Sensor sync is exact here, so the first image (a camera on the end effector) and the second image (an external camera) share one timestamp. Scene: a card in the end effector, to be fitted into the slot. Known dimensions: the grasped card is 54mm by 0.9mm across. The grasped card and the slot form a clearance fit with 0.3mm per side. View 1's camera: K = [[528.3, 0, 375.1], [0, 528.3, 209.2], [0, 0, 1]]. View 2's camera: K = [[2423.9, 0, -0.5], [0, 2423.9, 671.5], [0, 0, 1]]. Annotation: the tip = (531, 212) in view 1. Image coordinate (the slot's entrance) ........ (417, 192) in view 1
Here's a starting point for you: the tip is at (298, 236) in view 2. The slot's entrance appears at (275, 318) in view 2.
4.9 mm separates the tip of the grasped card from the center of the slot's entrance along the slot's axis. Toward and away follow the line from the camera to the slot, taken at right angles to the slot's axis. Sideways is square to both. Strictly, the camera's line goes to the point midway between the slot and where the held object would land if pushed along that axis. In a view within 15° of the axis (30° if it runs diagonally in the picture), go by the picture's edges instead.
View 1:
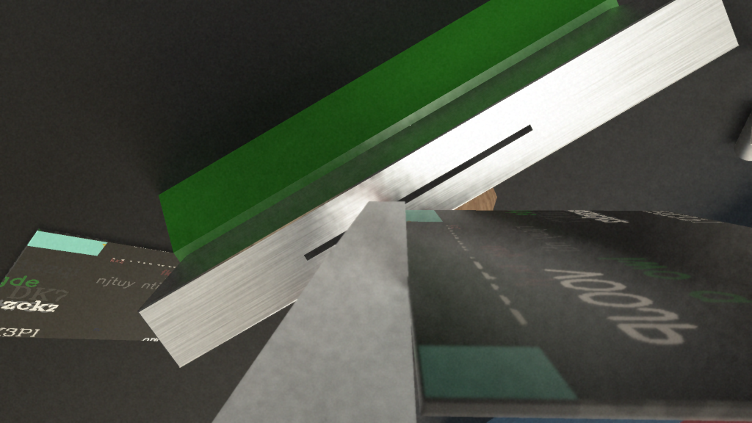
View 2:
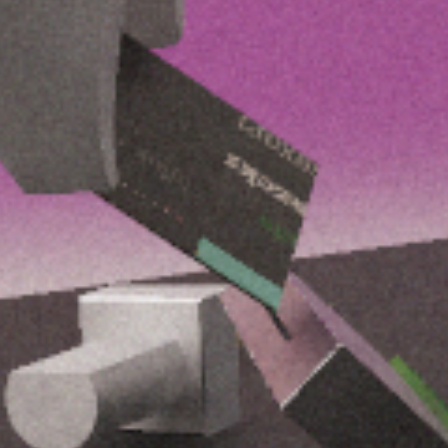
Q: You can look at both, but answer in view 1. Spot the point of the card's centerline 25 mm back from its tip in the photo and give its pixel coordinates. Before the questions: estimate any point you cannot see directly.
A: (572, 228)
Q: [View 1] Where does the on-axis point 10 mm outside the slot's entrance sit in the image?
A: (426, 202)
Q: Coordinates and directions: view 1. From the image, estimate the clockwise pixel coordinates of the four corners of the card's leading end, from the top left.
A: (406, 209), (658, 210), (658, 215), (406, 214)
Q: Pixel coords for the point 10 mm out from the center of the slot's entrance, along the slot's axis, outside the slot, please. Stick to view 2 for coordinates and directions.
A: (239, 284)
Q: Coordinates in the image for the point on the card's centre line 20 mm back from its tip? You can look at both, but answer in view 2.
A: (218, 183)
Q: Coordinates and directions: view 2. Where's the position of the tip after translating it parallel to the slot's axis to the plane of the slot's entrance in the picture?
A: (315, 253)
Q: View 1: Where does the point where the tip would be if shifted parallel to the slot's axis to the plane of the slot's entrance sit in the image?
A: (522, 207)
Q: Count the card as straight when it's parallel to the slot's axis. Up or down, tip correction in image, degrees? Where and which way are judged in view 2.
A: Down 9°
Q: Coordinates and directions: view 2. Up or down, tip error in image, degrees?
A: Up 9°
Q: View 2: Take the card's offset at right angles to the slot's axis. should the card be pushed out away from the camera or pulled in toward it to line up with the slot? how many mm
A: pulled in toward the camera, 18 mm
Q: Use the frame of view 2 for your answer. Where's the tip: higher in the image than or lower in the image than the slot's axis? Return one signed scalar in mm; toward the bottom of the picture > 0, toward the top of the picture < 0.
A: -15
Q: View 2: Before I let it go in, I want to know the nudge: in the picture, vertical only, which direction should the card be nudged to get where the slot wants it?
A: Down
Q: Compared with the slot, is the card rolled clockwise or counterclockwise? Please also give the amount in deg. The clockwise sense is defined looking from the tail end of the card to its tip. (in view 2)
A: 30° clockwise
